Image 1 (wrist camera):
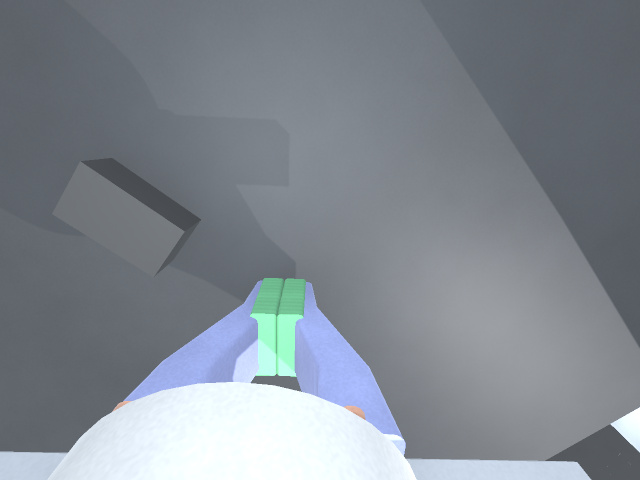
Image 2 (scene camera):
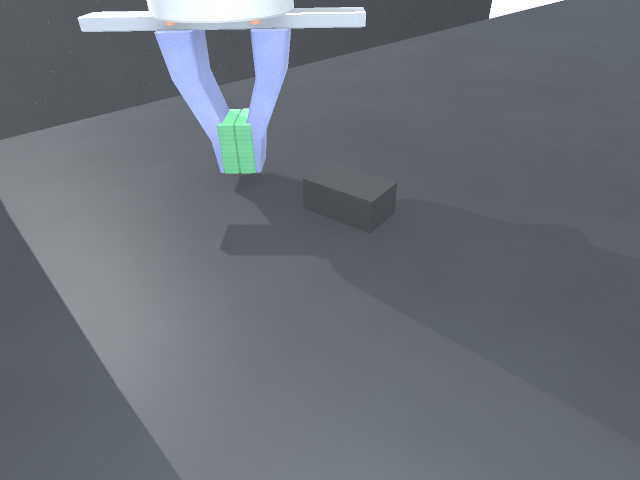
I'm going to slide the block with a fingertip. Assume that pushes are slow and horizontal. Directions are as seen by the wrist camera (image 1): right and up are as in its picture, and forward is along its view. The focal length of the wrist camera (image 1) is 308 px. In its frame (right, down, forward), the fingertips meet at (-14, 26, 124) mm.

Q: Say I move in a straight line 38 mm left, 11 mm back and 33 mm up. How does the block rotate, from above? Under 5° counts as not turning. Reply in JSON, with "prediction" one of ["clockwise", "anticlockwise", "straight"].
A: {"prediction": "anticlockwise"}
